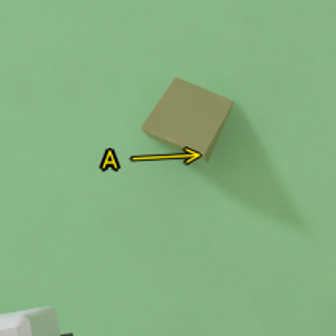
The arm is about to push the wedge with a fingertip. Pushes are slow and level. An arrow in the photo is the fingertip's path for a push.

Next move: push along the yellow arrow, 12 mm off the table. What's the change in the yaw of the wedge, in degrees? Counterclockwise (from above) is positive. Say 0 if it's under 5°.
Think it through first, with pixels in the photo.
The push goes from [132, 158] to [198, 155].
In the photo, it goes mostly right.
The center of mass is at [186, 125].
The push's line passes below the center of mass.
Pushing right, below the center of mass, turns it counterclockwise.
Answer: 18
